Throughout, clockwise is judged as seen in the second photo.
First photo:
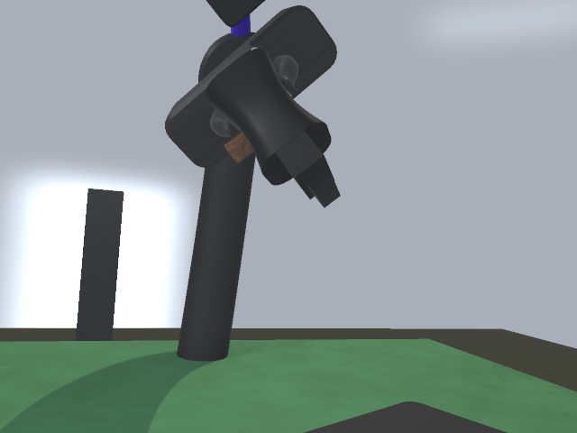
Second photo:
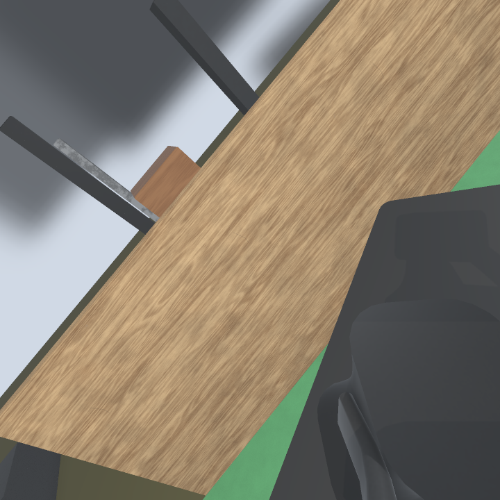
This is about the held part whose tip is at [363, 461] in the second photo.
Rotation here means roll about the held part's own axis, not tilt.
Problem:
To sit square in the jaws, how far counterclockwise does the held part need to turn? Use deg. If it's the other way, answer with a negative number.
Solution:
-5
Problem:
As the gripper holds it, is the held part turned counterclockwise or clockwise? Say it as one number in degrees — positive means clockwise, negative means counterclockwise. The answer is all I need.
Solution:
-5
